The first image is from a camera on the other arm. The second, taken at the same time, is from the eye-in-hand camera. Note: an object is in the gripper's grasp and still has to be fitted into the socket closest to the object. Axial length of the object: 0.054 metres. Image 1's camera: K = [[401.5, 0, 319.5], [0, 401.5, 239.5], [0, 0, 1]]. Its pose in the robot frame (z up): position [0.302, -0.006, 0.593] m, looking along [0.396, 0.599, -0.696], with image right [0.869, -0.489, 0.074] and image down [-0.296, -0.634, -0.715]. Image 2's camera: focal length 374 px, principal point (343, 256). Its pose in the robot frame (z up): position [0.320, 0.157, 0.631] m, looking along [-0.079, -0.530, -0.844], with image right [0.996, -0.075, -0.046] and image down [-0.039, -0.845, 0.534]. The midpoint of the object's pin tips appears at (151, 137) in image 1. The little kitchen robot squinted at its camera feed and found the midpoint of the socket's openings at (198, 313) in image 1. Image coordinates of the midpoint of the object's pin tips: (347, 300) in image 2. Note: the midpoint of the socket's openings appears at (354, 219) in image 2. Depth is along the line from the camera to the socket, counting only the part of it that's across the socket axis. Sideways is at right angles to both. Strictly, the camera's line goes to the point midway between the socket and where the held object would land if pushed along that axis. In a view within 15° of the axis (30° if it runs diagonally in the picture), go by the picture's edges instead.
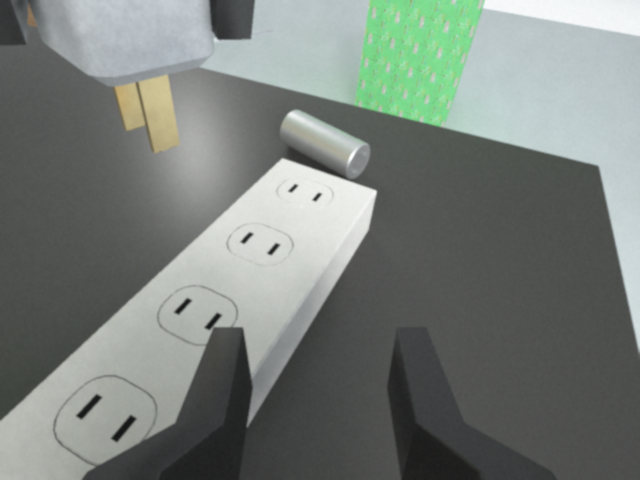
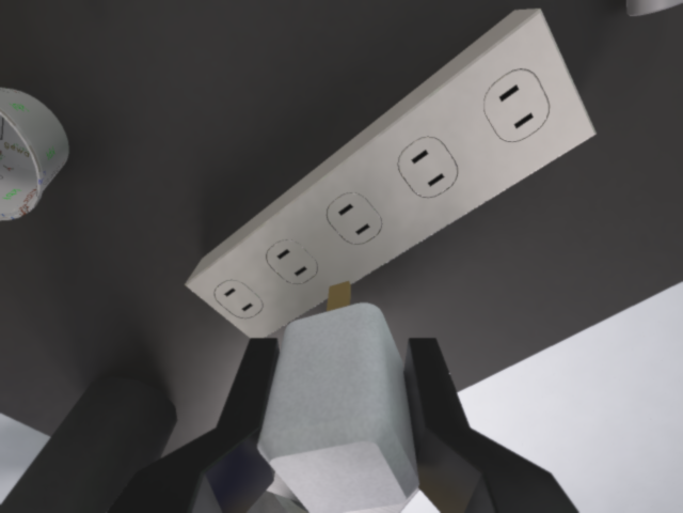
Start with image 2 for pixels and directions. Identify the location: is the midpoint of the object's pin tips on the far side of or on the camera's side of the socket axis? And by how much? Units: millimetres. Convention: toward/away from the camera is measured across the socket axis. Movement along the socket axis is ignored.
camera's side, 4.8 mm
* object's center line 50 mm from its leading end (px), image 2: (341, 462)
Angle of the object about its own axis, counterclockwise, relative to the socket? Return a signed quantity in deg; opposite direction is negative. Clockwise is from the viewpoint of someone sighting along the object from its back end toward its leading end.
-18
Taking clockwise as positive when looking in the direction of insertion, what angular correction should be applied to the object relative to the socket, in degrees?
-18°
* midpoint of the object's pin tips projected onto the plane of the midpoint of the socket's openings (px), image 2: (352, 210)
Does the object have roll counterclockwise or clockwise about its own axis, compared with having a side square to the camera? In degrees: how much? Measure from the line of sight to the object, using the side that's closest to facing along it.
counterclockwise, 22 deg
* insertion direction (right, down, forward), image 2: [0.05, -0.53, 0.84]
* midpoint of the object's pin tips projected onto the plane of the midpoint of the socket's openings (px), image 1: (192, 303)
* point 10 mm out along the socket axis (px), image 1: (193, 295)
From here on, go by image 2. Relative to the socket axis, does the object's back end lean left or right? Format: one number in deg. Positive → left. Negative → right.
-1
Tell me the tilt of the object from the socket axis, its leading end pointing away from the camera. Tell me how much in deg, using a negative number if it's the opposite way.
1
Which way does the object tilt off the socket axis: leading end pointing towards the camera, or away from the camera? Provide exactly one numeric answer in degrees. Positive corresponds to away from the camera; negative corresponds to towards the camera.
1
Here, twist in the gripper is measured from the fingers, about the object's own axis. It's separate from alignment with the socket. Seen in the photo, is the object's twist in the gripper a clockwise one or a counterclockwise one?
It's a counterclockwise twist.
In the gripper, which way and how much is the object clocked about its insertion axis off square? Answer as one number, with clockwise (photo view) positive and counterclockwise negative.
-21°
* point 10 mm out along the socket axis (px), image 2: (353, 230)
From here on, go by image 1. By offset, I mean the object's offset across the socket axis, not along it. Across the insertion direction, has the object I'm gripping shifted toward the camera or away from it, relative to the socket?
It has shifted away from the camera.
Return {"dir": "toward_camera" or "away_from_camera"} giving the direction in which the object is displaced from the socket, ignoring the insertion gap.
{"dir": "away_from_camera"}
